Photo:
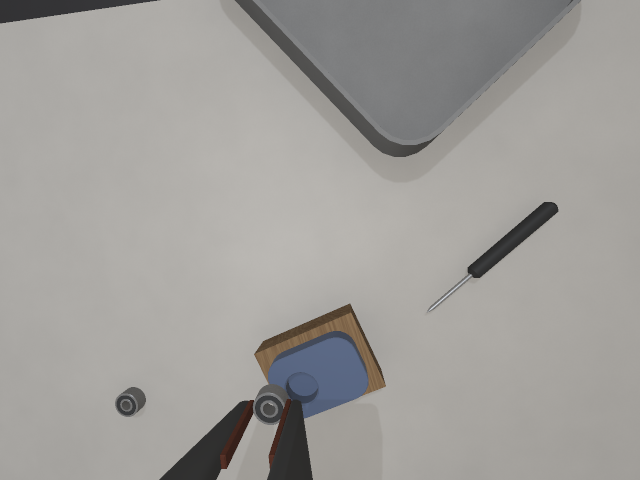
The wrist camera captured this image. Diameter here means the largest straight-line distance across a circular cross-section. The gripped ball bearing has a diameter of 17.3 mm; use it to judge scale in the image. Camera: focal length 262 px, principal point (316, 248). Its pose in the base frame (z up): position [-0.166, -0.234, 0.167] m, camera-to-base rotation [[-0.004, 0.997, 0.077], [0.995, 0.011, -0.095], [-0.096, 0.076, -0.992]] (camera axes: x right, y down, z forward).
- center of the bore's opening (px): (301, 389)
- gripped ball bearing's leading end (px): (273, 399)
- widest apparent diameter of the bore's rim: 33 px
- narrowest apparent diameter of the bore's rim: 30 px
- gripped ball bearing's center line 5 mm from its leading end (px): (270, 405)
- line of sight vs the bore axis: 33.6°
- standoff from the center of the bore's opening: 0.0081 m
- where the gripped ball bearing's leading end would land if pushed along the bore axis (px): (276, 390)
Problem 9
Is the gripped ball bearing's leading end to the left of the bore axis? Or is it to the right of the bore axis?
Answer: left
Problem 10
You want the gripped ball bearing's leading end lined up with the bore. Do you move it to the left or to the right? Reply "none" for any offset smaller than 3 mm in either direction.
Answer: right
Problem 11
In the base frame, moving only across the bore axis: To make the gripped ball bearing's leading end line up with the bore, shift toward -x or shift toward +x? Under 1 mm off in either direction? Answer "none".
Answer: -x
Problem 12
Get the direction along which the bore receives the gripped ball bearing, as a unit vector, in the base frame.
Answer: [0.00, 0.00, -1.00]
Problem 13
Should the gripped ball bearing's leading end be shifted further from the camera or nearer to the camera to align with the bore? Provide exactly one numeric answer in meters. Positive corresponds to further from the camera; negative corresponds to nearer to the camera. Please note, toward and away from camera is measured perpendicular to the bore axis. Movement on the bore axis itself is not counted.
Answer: -0.0058
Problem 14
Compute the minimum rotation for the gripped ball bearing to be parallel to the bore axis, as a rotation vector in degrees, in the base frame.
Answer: [0, 0, 0]
